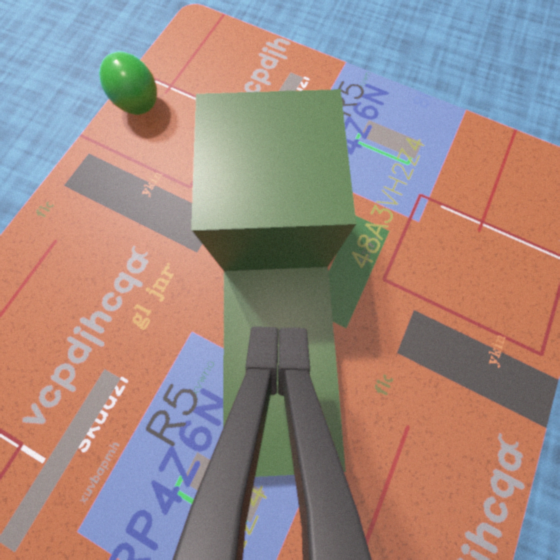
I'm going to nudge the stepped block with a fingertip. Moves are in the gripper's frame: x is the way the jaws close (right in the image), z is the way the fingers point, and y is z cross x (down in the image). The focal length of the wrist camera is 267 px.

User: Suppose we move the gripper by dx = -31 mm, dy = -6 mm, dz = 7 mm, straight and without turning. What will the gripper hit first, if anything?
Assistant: Nothing
